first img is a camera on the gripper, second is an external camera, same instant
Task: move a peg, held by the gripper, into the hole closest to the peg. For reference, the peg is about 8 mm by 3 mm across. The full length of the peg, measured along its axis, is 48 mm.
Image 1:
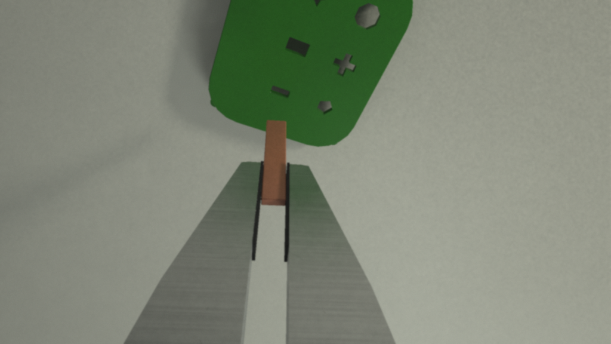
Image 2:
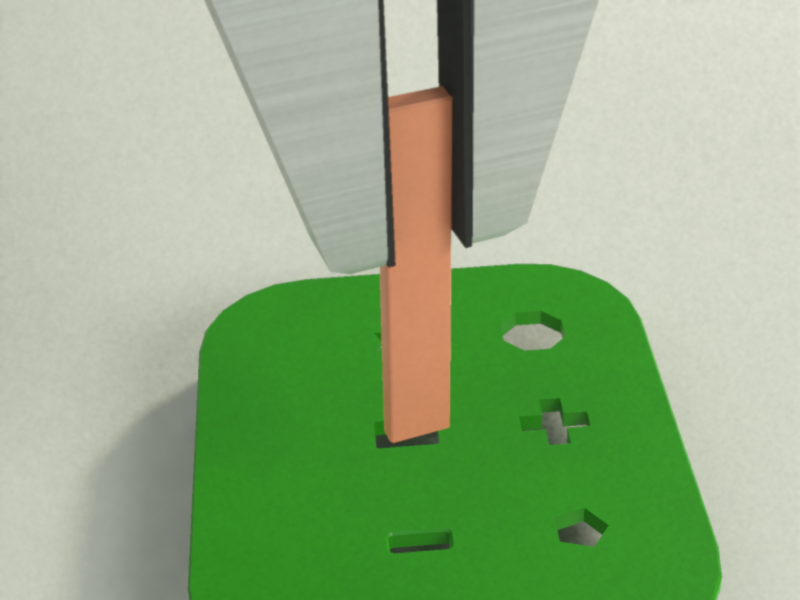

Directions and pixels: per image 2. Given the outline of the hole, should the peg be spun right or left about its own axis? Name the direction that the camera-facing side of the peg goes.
Left

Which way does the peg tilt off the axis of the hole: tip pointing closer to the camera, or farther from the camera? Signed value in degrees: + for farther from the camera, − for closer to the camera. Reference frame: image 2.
1

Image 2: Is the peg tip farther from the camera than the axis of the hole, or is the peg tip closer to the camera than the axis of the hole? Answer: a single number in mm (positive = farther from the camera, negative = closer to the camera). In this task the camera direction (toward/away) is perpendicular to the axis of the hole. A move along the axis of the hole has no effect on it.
-3

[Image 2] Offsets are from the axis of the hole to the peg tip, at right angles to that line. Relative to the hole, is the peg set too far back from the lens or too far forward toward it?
Too far forward toward the lens, 3 mm.

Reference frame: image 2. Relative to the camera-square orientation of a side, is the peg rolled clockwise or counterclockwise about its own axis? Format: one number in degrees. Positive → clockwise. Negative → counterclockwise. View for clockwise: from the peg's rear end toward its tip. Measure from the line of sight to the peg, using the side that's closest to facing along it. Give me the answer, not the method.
-21

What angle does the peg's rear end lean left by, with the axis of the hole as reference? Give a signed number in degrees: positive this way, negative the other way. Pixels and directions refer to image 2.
-1

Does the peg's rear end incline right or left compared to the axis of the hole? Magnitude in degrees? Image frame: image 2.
1° right

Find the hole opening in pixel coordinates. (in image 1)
(280, 91)

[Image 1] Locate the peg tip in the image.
(276, 123)

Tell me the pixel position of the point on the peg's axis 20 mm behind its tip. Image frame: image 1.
(275, 151)

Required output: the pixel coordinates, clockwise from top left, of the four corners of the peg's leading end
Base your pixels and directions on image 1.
(266, 119), (286, 120), (285, 126), (266, 125)

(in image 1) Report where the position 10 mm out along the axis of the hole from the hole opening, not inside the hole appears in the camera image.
(279, 102)

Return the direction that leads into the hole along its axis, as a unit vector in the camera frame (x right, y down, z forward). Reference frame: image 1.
[-0.03, -0.60, 0.80]

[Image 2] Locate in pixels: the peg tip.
(416, 429)

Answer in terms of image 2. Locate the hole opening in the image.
(419, 540)

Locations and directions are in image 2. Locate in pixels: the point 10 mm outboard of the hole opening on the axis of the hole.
(417, 487)

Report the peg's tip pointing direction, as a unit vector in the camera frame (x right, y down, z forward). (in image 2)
[0.01, 0.79, 0.62]

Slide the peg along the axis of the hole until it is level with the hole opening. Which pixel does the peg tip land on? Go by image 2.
(421, 557)

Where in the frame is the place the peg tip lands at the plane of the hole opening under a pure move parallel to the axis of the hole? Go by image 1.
(277, 97)

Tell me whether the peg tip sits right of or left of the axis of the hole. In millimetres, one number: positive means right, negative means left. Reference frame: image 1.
-1

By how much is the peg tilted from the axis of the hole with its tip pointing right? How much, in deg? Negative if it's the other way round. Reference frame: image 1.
-1
